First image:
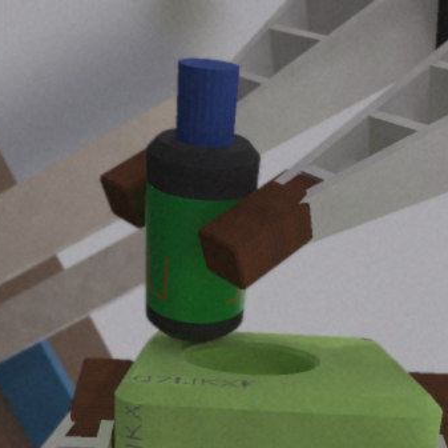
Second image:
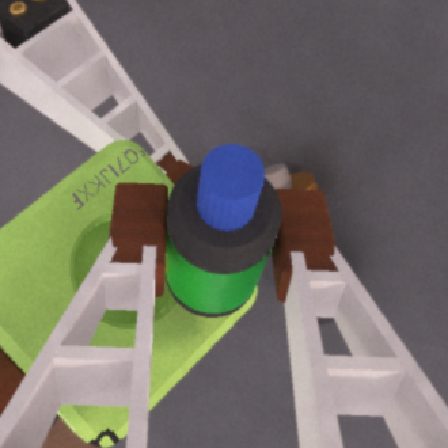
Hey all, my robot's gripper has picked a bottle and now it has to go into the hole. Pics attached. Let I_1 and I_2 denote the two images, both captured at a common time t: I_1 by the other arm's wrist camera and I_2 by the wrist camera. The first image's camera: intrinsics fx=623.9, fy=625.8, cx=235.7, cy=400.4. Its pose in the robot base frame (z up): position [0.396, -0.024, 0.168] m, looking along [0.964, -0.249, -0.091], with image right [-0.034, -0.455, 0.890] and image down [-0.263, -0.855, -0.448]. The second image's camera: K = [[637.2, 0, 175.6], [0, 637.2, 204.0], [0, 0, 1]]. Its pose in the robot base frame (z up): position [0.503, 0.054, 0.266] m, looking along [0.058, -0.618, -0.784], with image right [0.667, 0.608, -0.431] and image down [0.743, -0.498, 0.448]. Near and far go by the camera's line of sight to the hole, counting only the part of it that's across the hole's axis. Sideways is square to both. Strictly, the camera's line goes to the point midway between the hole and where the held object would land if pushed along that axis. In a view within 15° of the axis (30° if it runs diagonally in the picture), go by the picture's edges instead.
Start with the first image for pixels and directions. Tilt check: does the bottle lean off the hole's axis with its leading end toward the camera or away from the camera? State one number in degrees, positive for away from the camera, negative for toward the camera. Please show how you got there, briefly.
If it were straight, the bottle would be seen about 79° from end-on
It's seen about 60° from end-on
Its rear end leans 79 - 60 = 19° toward the camera, so its leading end points away from the camera
=> 19
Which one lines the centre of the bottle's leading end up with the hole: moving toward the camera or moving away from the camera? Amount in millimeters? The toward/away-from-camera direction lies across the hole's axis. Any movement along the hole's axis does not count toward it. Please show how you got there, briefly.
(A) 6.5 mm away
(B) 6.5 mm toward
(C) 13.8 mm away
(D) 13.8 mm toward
The first image: leading end at (194, 321), hole at (250, 356)
The second image: leading end at (210, 276), hole at (129, 267)
Let g be the gap along the axis, d the offset away from the first image's camera, and s the offset to the right in the first image
s ≈ -11.8 mm
In the first image it looks 6.7 mm out along the axis: 0.97 g + 0.23 d + 0.01 s = 6.7
In the second image it looks 12.0 mm across the axis (down is positive): 0.99 d + 0.14 s = 12.0
Solving: g = 3.8 mm, d = 13.8 mm
=> D
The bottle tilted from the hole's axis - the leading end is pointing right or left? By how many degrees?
2° left
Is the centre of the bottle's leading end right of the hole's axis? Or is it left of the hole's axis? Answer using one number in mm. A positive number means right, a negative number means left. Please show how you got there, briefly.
Leading end at (194, 321), hole at (250, 356)
Gap along the axis ≈ 3.7 mm
Pushed straight in, it lands at (193, 338)
Its miss has a component of 57.6 px left
Scale that way ≈ 4.89 px/mm
Offset = 57.6 / 4.89 = 11.8 mm
=> -11.8
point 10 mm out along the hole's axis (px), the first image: (253, 305)
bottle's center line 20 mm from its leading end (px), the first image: (199, 231)
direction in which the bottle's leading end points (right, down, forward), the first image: [-0.09, 0.80, 0.59]
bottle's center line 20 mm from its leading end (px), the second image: (217, 242)
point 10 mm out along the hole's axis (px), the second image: (139, 261)
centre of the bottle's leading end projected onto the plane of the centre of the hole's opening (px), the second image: (205, 278)
